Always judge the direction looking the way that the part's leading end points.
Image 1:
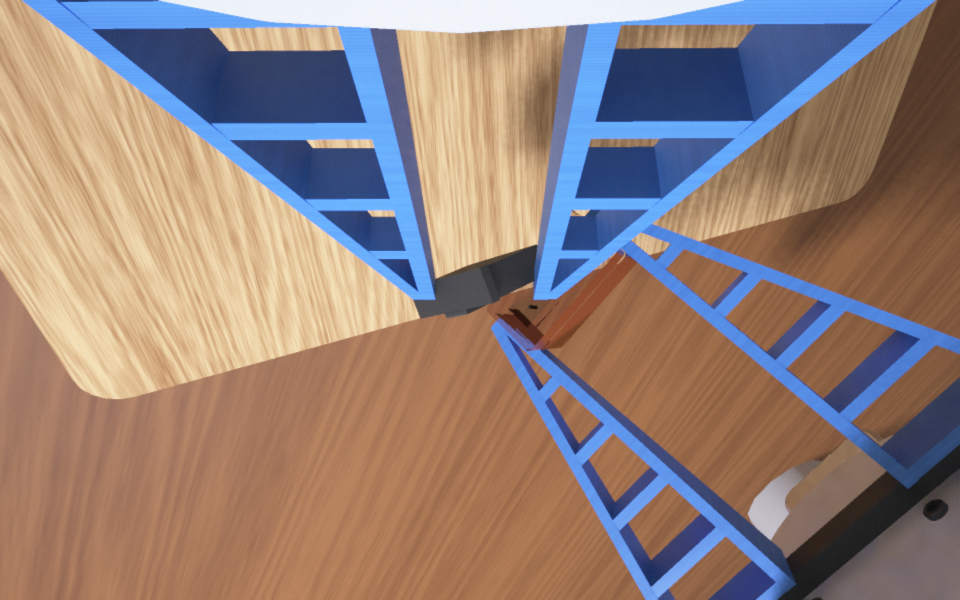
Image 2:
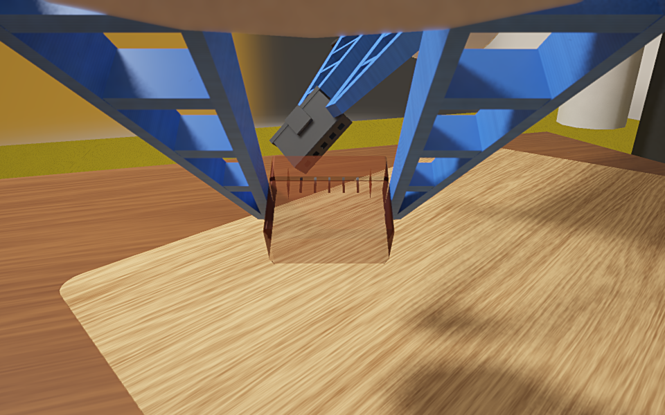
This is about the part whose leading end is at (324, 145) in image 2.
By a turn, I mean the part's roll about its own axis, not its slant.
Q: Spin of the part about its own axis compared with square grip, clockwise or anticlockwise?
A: Anticlockwise
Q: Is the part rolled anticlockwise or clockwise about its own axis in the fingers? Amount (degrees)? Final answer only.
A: 29° anticlockwise
